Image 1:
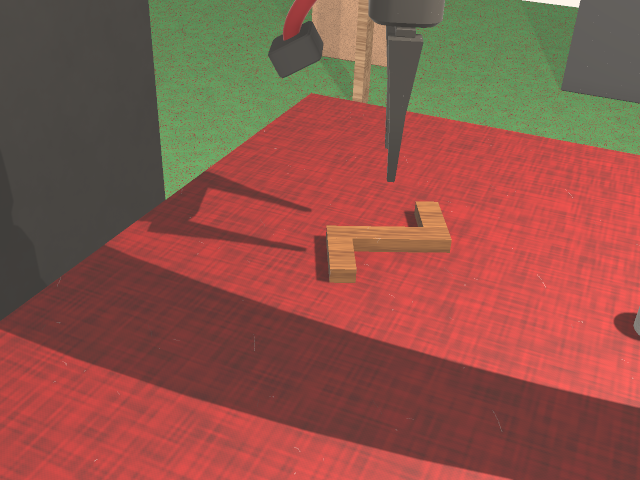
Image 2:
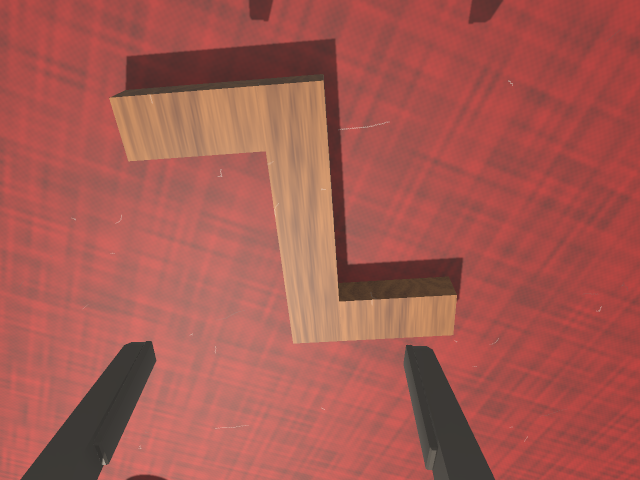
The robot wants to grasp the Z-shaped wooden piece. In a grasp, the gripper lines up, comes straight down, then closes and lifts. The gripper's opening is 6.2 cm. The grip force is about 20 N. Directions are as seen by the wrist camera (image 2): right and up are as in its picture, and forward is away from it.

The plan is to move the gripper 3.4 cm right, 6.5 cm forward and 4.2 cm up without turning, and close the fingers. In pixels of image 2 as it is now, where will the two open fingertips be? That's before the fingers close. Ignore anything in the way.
[301, 203] and [458, 205]

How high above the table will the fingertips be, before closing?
0.9 cm

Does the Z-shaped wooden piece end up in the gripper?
No.

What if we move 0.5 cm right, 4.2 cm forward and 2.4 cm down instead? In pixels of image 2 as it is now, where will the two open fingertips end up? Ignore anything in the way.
[216, 389] and [395, 391]

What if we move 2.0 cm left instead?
[73, 350] and [322, 353]

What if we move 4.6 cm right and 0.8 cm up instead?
[339, 316] and [588, 320]

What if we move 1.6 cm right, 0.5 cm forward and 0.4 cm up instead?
[222, 329] and [460, 332]
